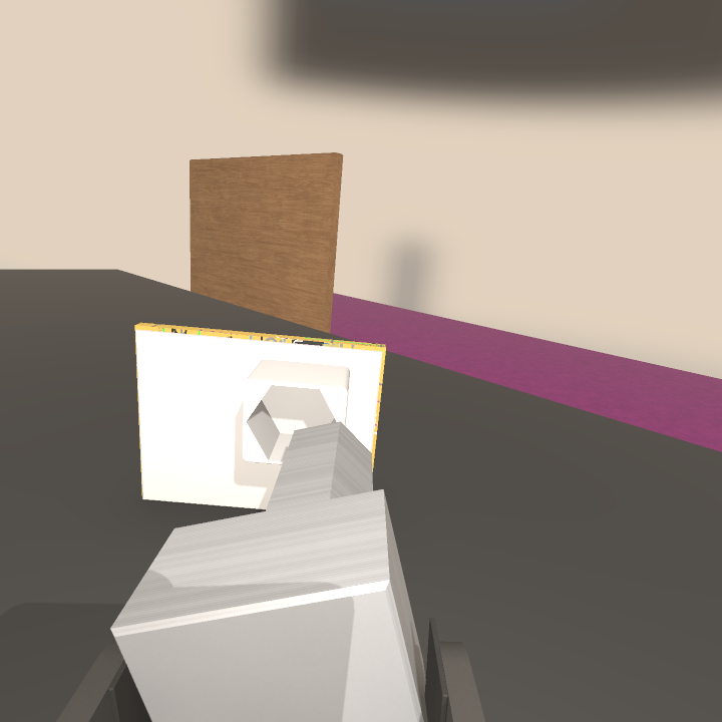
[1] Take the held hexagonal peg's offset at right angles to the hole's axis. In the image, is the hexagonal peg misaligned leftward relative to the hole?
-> No

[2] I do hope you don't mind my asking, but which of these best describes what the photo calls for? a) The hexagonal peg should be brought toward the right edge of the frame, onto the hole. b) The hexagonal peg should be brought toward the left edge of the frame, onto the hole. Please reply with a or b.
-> b

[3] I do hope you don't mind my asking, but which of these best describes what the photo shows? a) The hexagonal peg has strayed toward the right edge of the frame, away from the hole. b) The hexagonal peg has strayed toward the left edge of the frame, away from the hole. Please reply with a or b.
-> a

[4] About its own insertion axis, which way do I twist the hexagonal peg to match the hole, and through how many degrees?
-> Clockwise, through 17 degrees.

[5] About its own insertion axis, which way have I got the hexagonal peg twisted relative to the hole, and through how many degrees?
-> Counterclockwise, through 17 degrees.

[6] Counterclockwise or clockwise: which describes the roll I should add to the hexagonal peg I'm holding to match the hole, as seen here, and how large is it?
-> Clockwise, 17°.

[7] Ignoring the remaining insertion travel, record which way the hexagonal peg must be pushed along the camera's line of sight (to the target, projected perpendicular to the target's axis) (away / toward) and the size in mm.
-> Toward, 10.6 mm

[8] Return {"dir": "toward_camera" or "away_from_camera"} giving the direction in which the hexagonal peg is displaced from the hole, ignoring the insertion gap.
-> {"dir": "away_from_camera"}

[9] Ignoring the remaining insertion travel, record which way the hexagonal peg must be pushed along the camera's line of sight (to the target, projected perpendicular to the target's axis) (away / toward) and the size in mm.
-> Toward, 10.6 mm
